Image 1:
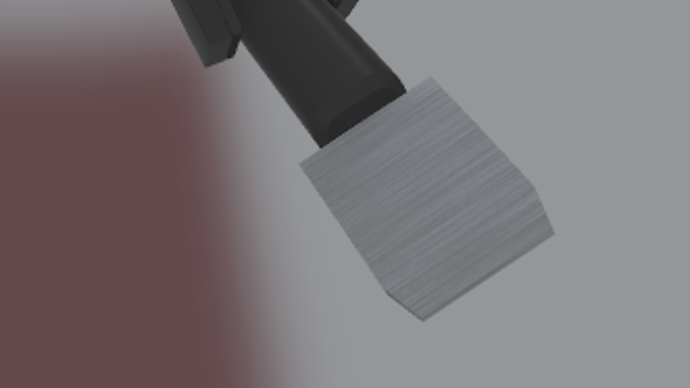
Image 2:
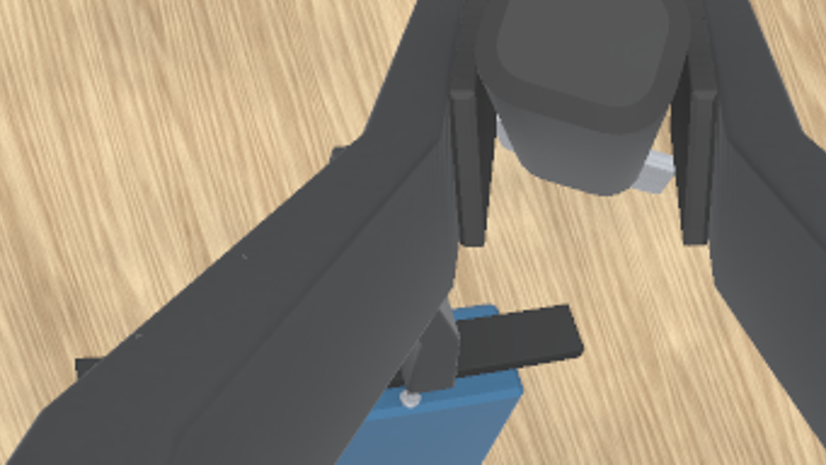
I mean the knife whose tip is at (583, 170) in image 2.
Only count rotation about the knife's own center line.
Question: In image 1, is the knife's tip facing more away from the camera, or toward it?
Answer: toward
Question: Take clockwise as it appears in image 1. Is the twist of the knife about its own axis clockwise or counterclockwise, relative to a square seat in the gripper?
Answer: counterclockwise
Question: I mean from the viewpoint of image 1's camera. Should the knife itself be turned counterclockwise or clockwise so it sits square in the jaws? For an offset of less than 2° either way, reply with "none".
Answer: clockwise
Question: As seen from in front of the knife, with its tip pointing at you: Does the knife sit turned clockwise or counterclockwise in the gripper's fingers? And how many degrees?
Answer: 17° counterclockwise
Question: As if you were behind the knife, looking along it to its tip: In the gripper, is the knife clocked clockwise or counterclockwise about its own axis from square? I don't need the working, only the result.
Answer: clockwise
